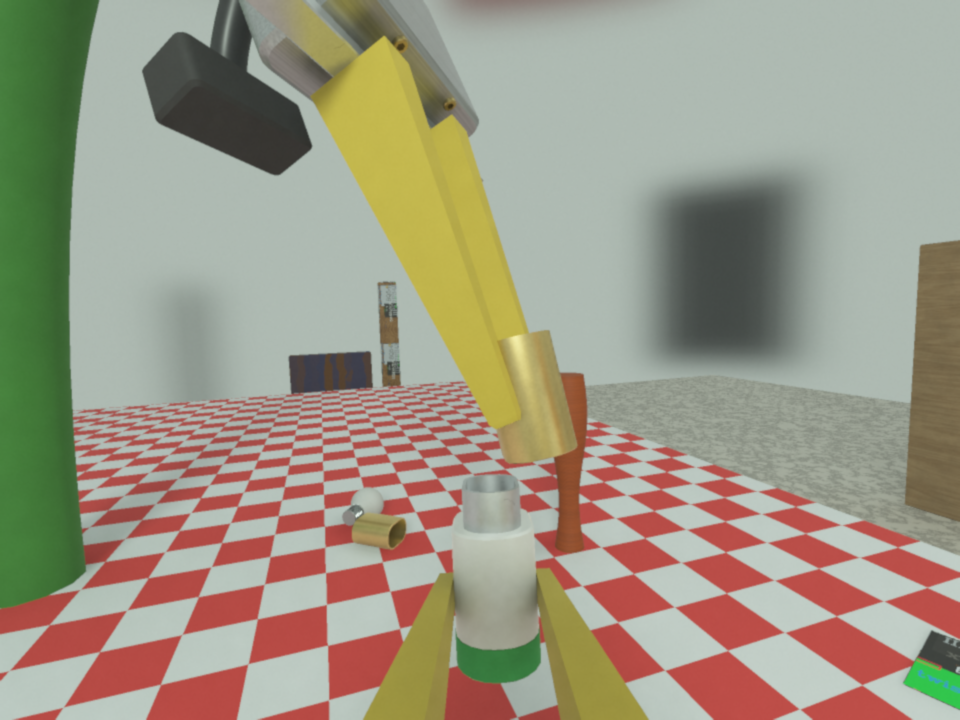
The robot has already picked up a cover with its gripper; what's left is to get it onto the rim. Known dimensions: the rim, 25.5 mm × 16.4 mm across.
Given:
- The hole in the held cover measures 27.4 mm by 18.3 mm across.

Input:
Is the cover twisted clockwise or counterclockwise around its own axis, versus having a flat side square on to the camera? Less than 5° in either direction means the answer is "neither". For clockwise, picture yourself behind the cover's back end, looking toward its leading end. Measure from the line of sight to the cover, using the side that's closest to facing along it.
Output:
Counterclockwise
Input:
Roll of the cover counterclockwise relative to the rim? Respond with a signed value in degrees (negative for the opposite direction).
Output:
3.0
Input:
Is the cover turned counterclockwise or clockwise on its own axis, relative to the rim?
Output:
Counterclockwise
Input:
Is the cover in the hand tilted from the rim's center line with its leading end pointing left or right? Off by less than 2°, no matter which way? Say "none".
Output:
Right
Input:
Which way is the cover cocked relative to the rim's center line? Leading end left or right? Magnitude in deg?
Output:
10.5° right
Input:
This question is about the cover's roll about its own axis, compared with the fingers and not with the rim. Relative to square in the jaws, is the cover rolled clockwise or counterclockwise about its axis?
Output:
Counterclockwise
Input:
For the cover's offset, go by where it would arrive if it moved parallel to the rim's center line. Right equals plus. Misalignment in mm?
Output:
14.7 mm
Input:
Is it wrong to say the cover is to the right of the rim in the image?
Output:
No
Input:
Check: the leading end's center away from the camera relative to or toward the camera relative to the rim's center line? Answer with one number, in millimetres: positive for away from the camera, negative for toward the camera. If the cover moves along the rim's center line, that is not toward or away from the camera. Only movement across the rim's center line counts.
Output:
1.1
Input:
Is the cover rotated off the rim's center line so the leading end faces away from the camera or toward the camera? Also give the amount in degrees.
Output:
1.1° away
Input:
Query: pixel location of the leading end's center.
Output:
(538, 450)
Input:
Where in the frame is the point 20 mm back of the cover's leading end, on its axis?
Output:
(522, 385)
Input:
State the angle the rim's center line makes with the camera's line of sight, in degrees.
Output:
78.1
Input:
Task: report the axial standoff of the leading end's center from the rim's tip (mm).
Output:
8.6
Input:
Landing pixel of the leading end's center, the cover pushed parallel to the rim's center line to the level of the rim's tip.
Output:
(539, 480)
